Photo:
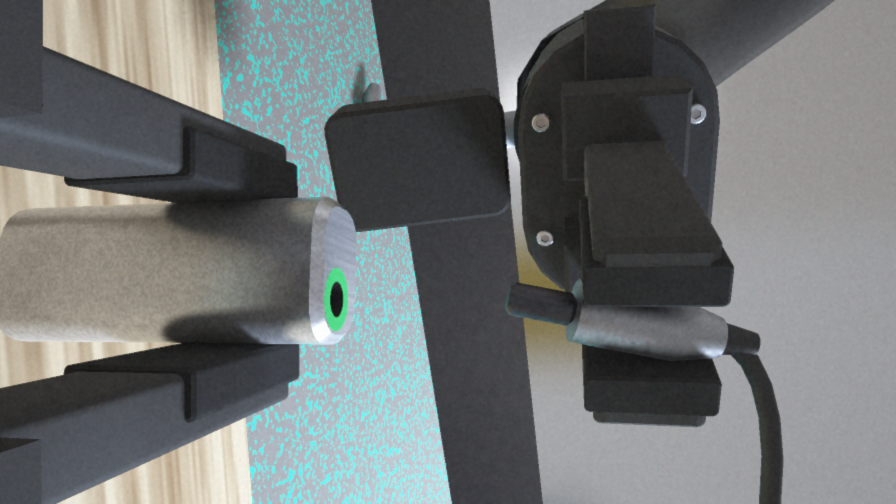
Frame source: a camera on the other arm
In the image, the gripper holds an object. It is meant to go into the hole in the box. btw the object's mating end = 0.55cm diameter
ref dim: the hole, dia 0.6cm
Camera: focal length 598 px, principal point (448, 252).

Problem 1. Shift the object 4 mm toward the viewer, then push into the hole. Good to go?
No. Tilt the object's back end 11.0 degrees toward the top of the picture and 11.7 degrees toward the viewer, pivoting on its tip. Then make that move, and push it straight in.
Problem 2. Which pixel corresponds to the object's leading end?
(507, 297)
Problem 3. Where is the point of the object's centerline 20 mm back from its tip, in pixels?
(628, 320)
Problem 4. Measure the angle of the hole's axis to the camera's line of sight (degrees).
68.3
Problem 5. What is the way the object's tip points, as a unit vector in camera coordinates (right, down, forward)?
[-0.98, -0.19, 0.01]
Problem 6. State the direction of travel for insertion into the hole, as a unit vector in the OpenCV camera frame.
[-0.98, 0.02, 0.19]
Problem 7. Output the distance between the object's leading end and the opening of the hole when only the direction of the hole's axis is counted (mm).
28
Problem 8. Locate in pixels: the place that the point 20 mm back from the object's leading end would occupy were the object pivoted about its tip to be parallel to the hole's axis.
(635, 296)
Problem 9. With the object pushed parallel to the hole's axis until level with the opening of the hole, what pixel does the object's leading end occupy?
(344, 298)
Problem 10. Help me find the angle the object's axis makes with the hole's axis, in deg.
16.0
